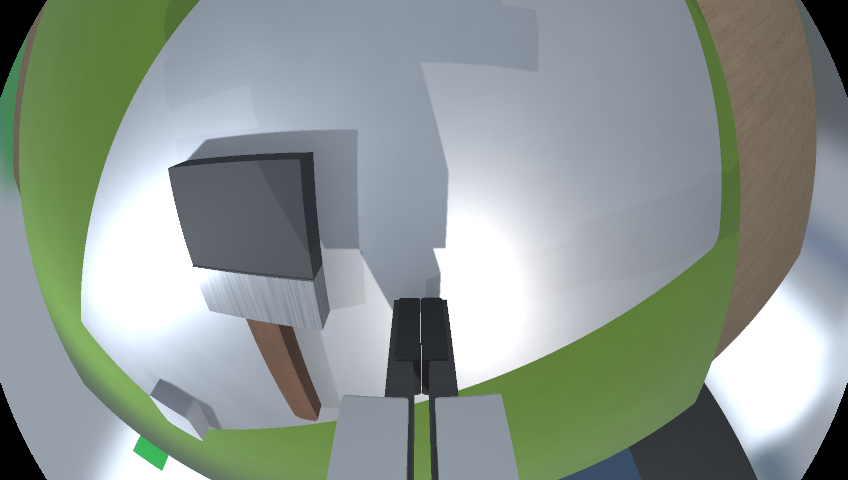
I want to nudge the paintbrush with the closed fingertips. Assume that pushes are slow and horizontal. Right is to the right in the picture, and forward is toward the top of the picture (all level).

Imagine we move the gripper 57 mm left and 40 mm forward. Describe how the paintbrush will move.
It slides, and turns counterclockwise by about 20° (seen from above).

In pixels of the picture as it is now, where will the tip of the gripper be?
(265, 232)
